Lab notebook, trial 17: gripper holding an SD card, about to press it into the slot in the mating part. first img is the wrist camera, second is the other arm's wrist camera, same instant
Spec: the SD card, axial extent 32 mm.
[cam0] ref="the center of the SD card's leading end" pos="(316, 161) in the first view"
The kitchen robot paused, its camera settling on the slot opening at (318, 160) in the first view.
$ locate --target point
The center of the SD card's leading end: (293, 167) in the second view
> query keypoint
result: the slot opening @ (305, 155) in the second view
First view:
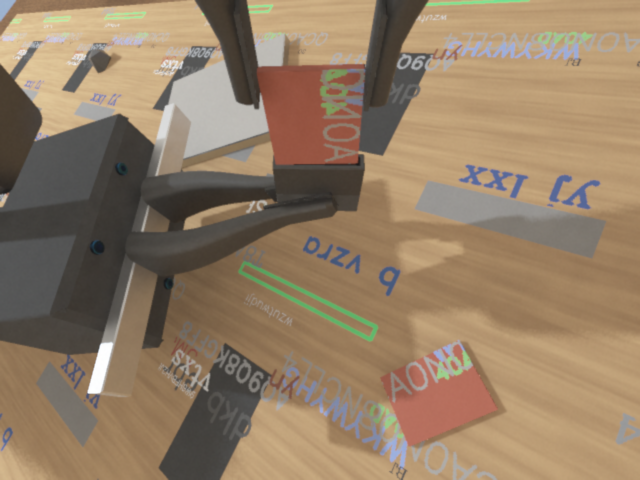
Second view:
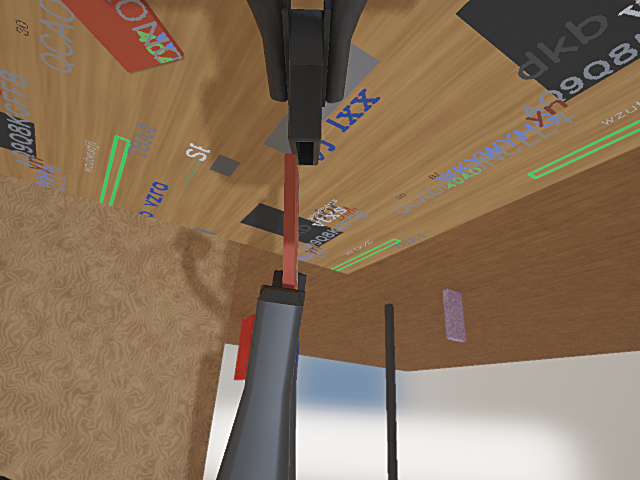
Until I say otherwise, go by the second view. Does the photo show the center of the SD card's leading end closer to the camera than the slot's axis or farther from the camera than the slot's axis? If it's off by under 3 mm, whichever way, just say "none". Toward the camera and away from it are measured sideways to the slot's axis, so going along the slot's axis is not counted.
none

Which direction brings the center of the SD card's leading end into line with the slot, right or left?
right

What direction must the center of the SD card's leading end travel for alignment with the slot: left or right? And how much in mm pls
right, 2.7 mm

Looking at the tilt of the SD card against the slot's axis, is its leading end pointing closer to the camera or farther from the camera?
farther
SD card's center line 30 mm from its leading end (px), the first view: (311, 75)
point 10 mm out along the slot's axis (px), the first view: (319, 137)
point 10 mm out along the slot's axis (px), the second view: (304, 200)
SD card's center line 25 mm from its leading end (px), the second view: (291, 280)
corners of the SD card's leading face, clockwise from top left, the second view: (284, 153), (295, 153), (299, 177), (291, 177)
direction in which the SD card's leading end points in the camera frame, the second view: [0.01, -1.00, 0.02]
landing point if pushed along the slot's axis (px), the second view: (293, 154)
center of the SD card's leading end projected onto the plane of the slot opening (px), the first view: (316, 167)
